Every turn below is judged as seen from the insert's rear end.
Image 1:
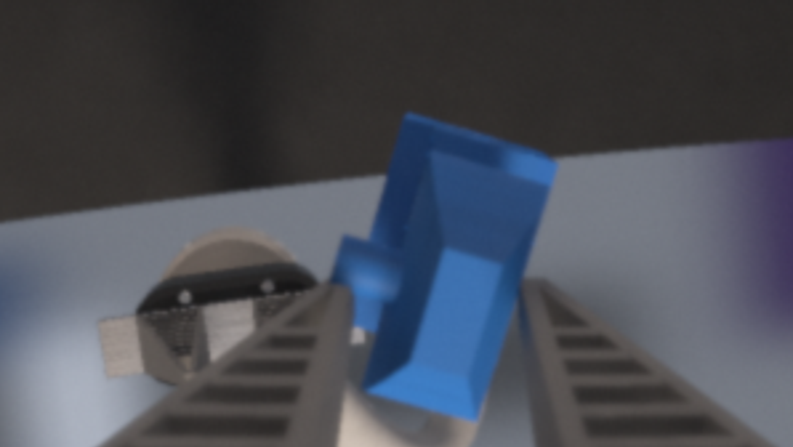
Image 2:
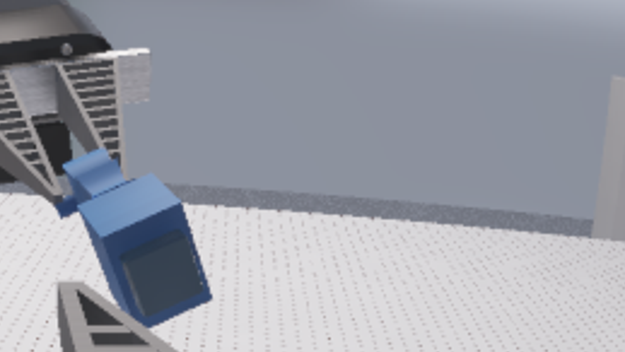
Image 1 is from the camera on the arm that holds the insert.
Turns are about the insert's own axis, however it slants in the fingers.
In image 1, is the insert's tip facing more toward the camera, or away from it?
Away

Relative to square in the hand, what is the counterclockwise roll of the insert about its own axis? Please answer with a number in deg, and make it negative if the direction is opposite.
-16.4

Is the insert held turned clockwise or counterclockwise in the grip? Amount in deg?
Clockwise, 16.4 degrees
